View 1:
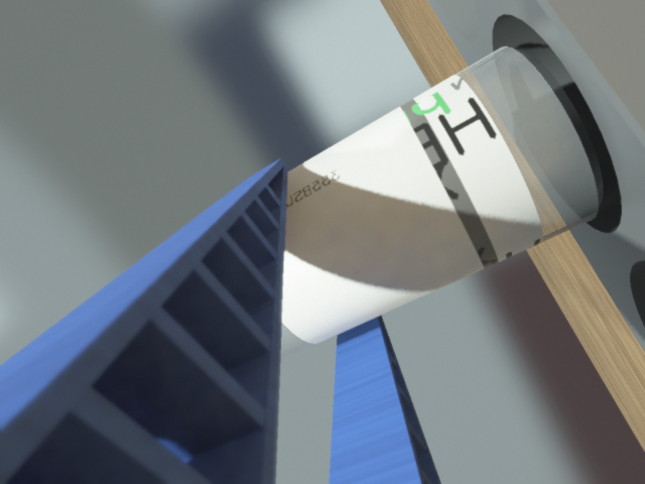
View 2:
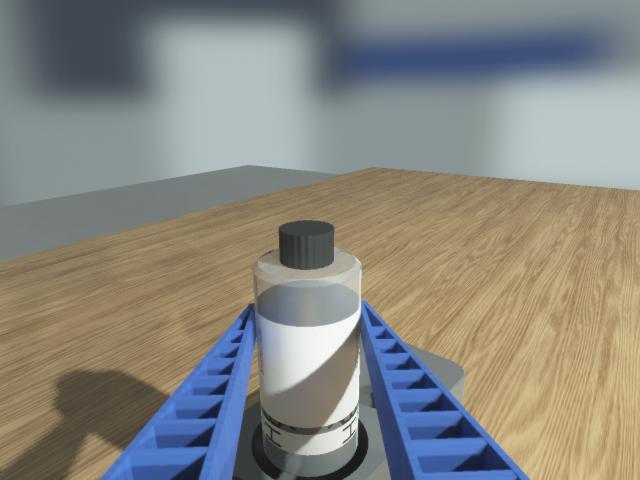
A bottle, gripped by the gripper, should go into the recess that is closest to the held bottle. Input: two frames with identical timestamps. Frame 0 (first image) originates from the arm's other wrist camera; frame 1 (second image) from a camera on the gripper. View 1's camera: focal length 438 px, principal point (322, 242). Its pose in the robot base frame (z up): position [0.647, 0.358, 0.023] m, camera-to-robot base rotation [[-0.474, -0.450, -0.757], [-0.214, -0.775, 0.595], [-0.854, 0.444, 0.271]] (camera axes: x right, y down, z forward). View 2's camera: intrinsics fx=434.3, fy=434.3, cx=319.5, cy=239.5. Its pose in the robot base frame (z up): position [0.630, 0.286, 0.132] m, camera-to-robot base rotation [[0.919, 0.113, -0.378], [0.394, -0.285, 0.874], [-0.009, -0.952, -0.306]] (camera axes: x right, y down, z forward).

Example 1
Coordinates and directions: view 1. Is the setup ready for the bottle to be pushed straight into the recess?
Yes. It's lined up and straight, so slide it straight in.
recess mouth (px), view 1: (548, 127)
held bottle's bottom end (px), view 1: (551, 130)
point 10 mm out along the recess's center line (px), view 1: (501, 152)
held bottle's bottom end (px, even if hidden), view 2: (310, 441)
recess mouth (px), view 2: (310, 438)
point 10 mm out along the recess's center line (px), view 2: (309, 418)
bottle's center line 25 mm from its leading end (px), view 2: (309, 390)
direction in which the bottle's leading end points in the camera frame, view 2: [0.01, 0.95, 0.31]
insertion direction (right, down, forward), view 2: [0.01, 0.95, 0.31]
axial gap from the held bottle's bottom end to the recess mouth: 0.2 mm
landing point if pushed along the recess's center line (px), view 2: (310, 442)
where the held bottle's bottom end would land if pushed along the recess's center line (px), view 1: (552, 130)
